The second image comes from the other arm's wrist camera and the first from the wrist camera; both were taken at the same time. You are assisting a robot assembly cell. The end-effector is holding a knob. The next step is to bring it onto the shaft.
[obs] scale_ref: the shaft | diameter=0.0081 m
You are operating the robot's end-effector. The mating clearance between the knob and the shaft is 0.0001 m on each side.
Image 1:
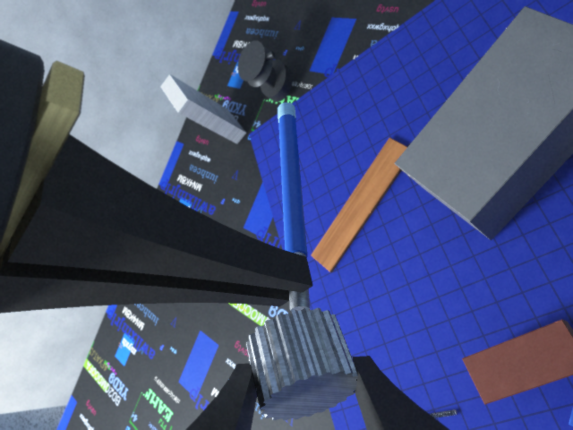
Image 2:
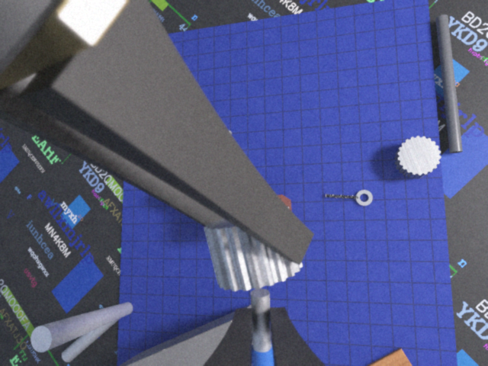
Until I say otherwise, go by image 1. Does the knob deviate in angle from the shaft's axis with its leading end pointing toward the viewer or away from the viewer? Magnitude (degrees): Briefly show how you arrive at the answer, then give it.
If it were straight, the knob would be seen about 66° from end-on
It's seen about 63° from end-on
Its tail end leans 66 - 63 = 3° toward the viewer, so its leading end points away from the viewer
=> Away, 3°

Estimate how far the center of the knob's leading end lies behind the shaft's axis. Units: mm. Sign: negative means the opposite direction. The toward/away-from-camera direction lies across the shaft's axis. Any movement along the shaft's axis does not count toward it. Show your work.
Image 1: leading end at (292, 335), shaft at (300, 311)
Image 2: leading end at (260, 273), shaft at (260, 292)
Let g be the gap along the axis, d the offset away from image 1's camera, and s the offset to the right in image 1
s ≈ -3.4 mm
In image 1 it looks 8.5 mm out along the axis: 0.89 g + 0.45 d = 8.5
In image 2 it looks 0.3 mm across the axis (right is positive): 0.75 d - 0.67 s = 0.3
Solving: g = 10.9 mm, d = -2.6 mm
=> -2.6

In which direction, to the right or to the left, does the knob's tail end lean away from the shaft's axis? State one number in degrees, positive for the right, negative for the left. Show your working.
Leading end at (292, 335)
20 mm back along its center line: (308, 386)
If it were straight, that would be at (295, 389)
The difference has a component of 12.5 px to the right
At about 2.9 px/mm, that's 12.5 / 2.9 = 4.3 mm
Its tail end leans asin(4.3 / 20) = 12° that way, so its leading end points to the left
=> 12

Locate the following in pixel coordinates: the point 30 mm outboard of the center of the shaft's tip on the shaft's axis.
(305, 389)

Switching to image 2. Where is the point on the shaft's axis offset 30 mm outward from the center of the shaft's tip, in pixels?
(257, 225)

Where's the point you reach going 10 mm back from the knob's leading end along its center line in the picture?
(254, 249)

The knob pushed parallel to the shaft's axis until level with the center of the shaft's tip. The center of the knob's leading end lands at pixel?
(260, 297)

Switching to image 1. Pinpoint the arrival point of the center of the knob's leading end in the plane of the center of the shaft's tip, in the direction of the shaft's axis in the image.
(291, 308)
